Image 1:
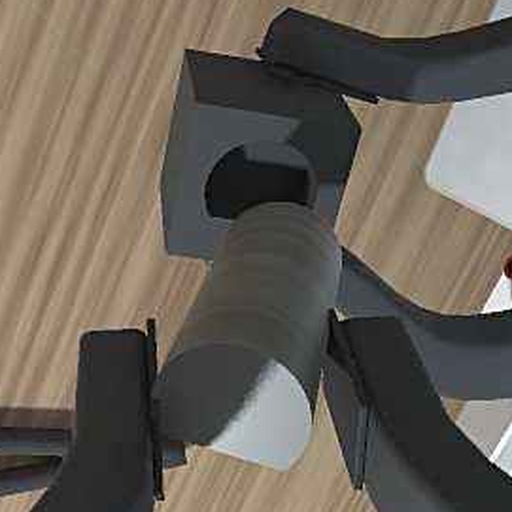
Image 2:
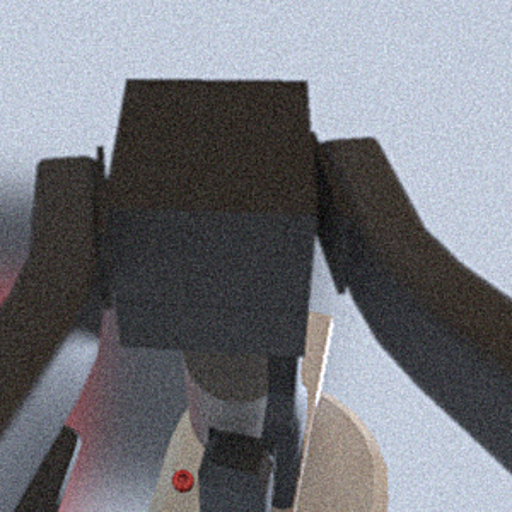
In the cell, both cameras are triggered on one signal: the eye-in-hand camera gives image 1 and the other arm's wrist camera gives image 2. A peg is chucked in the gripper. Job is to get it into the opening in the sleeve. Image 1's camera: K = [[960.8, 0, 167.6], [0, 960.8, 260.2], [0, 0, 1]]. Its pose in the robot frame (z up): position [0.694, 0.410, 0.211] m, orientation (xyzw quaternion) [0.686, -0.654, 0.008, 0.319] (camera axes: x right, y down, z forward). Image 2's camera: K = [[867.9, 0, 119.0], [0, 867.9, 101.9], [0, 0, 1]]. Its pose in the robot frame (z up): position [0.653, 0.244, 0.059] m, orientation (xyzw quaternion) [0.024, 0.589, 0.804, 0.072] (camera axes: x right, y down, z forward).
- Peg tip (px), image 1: x=281, y=258
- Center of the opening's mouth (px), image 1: x=261, y=193
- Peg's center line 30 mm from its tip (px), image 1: x=238, y=387
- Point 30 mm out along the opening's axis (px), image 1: x=297, y=315
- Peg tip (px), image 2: x=236, y=347
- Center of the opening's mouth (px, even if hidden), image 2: x=214, y=279
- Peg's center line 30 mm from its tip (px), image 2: x=233, y=406
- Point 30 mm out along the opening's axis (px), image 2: x=217, y=408
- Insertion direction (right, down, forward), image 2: [-0.08, -0.77, -0.64]
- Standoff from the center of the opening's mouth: 12.0 mm
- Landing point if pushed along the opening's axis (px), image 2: x=236, y=290
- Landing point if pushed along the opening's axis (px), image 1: x=268, y=214
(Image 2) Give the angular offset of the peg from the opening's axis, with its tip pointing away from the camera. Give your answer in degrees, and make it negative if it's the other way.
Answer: -17
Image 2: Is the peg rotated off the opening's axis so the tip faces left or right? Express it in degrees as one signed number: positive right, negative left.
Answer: 0
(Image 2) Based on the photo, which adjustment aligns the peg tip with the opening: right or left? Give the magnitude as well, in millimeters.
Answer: Left, 2.8 mm
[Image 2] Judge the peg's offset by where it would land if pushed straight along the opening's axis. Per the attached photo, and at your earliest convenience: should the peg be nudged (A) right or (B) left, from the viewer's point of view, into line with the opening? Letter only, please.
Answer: B
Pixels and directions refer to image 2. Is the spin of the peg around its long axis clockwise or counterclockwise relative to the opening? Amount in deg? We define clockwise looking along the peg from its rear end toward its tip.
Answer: 0°
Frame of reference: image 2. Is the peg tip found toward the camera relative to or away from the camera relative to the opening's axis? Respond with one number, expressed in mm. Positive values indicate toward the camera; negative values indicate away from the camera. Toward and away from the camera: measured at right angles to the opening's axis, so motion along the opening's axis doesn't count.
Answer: +1.7
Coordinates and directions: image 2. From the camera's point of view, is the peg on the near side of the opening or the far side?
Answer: The near side.
